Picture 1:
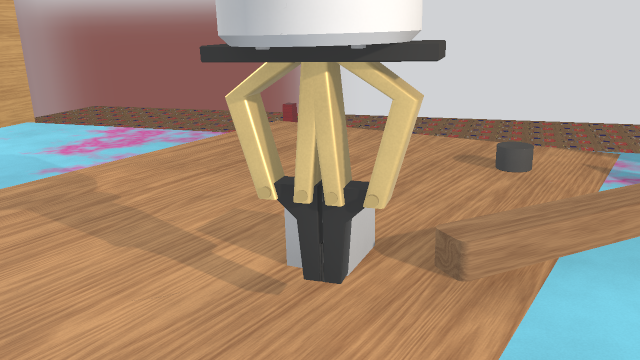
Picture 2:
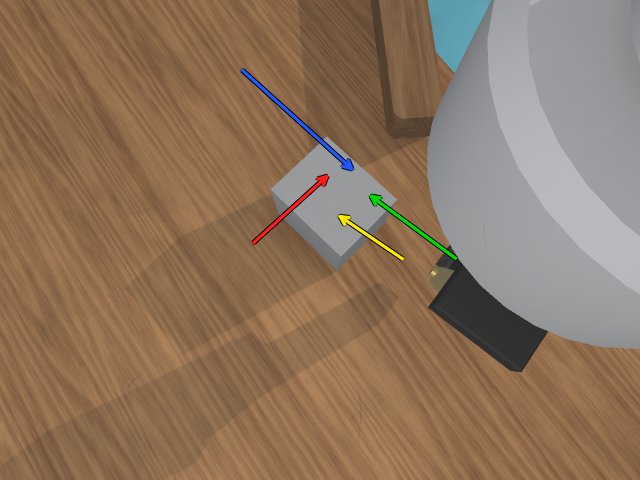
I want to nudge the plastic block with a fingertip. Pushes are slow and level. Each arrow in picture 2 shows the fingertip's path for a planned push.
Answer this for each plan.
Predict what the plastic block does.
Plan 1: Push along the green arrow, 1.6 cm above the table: It slides, and turns counterclockwise by about 15° (seen from above).
